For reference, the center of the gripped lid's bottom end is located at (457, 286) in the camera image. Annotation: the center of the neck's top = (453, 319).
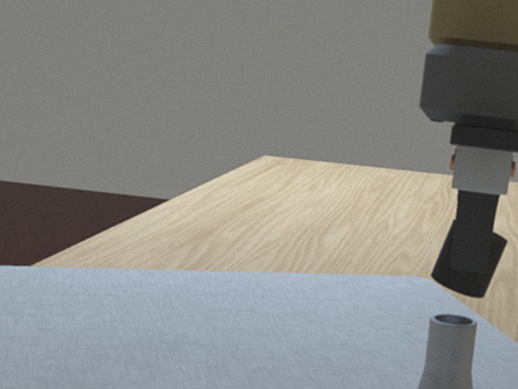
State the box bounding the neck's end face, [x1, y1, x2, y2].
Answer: [430, 313, 477, 326]

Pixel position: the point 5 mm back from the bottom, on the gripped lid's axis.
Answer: (462, 273)

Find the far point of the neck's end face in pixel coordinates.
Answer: (454, 313)

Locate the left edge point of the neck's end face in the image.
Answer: (430, 316)

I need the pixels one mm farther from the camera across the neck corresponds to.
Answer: 0.7

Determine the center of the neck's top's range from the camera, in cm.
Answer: 41.6 cm

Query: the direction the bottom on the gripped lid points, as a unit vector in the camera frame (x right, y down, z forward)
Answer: [-0.35, 0.90, 0.26]

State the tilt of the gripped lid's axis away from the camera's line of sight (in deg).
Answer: 77°

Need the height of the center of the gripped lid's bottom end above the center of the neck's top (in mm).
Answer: 13 mm

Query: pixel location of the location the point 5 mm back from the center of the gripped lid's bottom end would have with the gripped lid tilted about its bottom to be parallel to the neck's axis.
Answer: (458, 273)

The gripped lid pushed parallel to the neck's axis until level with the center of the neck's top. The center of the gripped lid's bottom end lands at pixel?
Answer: (453, 319)

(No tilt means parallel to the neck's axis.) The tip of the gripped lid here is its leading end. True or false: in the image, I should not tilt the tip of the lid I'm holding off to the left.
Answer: True

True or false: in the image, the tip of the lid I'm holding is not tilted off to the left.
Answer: False
